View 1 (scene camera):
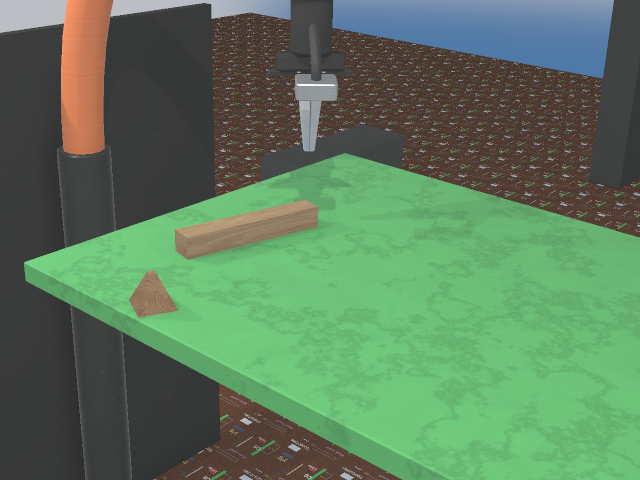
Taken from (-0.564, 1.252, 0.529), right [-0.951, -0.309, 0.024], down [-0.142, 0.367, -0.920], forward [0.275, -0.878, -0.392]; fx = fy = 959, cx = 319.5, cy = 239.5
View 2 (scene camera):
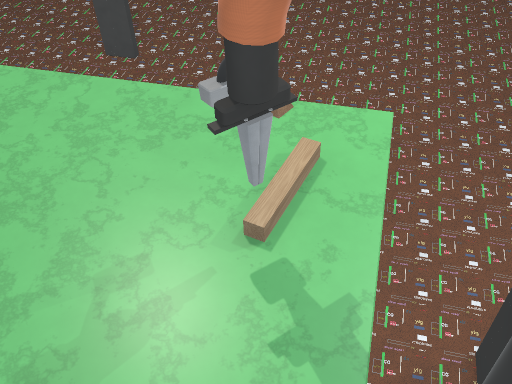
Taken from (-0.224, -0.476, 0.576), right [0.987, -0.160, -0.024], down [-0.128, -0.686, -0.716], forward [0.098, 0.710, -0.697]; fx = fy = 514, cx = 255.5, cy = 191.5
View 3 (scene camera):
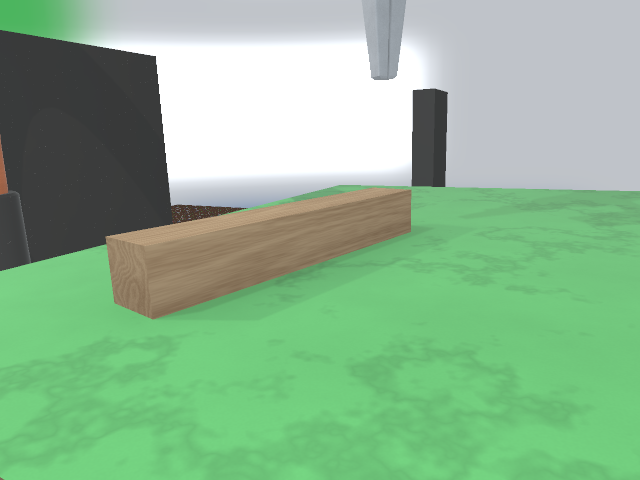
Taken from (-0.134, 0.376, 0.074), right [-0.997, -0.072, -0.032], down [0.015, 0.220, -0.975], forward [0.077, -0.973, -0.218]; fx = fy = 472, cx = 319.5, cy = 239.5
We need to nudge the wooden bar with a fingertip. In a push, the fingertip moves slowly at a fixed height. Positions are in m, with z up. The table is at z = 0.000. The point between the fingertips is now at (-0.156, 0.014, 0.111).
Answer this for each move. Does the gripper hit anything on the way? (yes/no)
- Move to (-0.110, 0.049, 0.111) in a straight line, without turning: no
